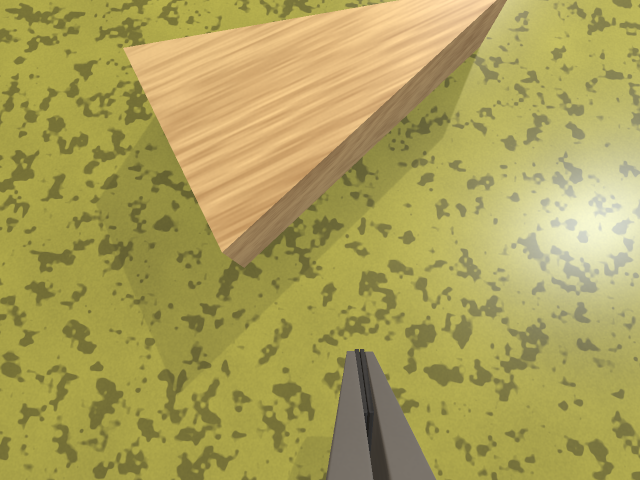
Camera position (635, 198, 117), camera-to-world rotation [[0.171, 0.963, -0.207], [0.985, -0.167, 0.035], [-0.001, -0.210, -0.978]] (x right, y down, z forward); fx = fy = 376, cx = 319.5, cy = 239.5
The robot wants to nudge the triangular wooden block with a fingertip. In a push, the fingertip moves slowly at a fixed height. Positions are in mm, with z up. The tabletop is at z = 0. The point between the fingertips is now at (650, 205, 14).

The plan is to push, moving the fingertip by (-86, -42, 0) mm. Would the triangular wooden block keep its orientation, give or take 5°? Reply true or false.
false

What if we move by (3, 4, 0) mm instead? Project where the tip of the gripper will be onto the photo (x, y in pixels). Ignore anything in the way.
(374, 380)
